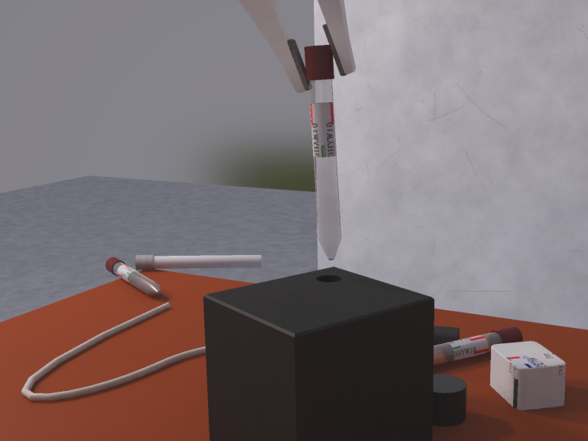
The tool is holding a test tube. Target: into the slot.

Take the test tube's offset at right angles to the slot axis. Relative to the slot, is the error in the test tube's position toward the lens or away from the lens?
Away from the lens

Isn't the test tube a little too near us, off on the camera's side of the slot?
No

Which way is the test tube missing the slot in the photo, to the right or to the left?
It's missing it to the right.

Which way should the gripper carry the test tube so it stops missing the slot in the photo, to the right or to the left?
It should carry it to the left.

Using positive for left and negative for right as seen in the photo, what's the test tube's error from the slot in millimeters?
-1.2 mm

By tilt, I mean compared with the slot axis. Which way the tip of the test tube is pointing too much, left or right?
It points too much to the right.

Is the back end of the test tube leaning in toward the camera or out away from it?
away

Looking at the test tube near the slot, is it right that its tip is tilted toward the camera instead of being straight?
Yes
